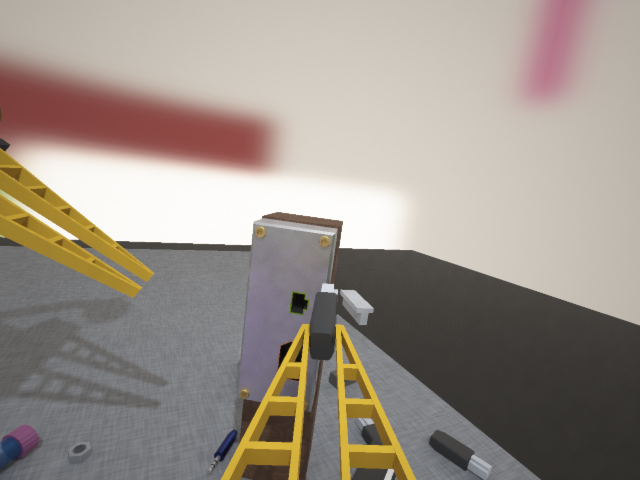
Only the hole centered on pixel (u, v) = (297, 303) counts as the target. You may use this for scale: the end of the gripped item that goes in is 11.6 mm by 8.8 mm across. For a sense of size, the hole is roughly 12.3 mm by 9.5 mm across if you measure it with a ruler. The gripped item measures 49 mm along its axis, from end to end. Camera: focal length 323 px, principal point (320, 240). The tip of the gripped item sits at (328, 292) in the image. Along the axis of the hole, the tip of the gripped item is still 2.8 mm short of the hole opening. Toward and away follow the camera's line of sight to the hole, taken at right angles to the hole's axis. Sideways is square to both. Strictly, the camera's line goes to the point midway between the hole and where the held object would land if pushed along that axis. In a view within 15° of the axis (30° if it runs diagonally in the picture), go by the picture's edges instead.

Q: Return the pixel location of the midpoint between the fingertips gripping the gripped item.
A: (322, 329)
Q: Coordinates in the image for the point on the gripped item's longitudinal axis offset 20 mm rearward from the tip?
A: (325, 311)
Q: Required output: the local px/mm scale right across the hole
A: 1.7
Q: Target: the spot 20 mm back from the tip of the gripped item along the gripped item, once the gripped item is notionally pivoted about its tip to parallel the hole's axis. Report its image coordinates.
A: (324, 304)
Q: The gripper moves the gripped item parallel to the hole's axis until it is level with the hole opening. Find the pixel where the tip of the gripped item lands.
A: (328, 291)
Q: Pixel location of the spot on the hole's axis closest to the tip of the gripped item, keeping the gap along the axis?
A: (296, 304)
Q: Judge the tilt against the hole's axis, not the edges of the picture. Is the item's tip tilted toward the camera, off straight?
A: Yes.
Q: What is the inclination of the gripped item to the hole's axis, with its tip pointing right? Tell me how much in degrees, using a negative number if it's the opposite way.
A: -5
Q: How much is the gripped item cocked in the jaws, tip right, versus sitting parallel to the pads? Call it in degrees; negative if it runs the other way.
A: 4
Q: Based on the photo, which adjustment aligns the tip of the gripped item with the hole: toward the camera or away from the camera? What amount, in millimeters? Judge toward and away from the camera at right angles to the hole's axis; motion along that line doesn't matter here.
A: 14 mm away
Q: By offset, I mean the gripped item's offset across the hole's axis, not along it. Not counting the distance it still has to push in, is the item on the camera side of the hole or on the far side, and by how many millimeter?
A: On the camera side, 14 mm.
